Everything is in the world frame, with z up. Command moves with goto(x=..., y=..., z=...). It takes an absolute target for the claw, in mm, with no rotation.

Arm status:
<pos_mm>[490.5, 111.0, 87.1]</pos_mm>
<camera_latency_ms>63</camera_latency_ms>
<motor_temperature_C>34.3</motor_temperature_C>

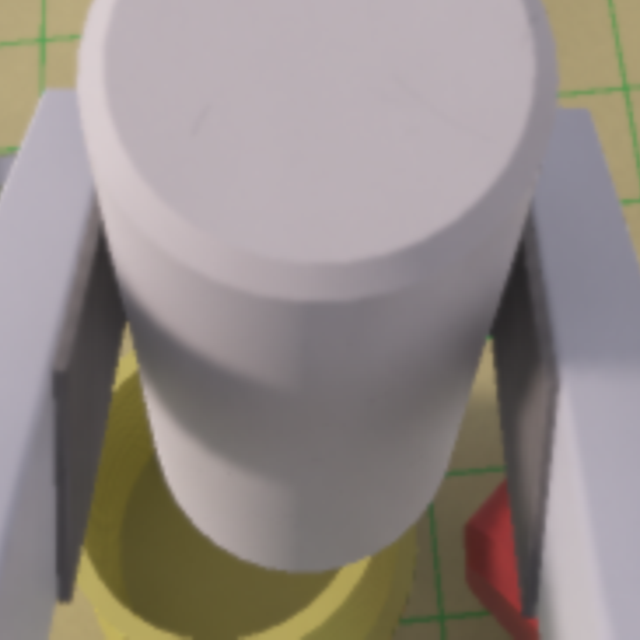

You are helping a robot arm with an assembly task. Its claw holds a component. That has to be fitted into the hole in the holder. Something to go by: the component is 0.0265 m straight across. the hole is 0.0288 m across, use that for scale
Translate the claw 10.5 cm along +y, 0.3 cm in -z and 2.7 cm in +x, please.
goto(x=517.5, y=216.0, z=84.1)
